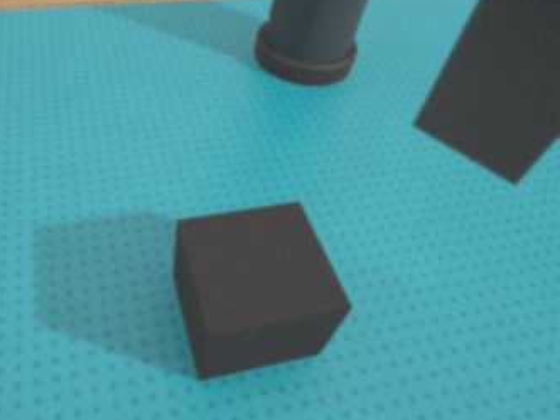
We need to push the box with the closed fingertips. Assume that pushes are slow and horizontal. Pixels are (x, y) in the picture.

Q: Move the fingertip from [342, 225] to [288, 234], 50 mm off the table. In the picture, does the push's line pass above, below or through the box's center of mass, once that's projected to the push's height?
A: Above it

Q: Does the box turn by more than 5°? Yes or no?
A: Yes
